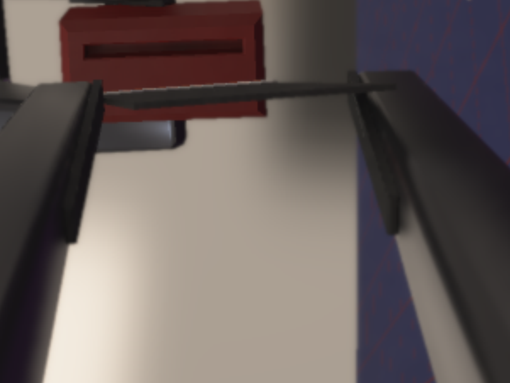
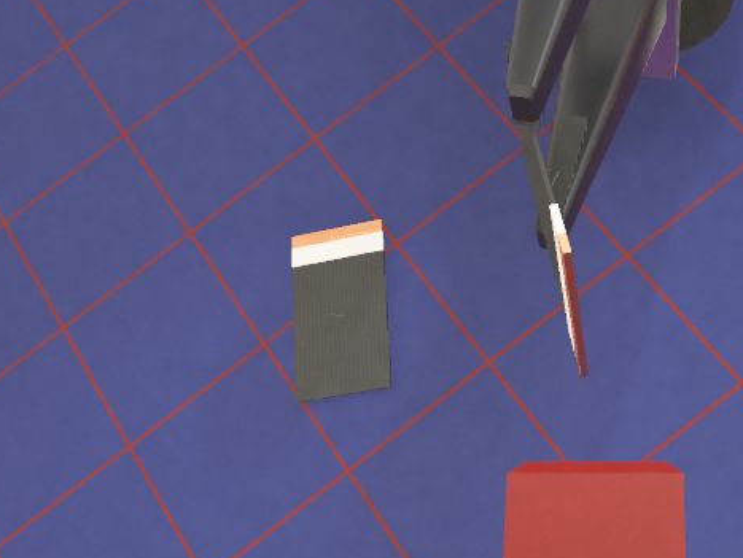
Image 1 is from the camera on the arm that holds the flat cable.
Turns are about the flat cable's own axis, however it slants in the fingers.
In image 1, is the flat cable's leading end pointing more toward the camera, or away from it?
Away

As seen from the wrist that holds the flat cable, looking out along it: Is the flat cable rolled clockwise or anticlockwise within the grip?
Anticlockwise

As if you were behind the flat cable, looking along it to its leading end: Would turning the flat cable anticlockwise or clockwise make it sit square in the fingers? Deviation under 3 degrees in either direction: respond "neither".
neither

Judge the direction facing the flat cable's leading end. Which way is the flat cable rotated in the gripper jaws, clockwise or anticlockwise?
Clockwise
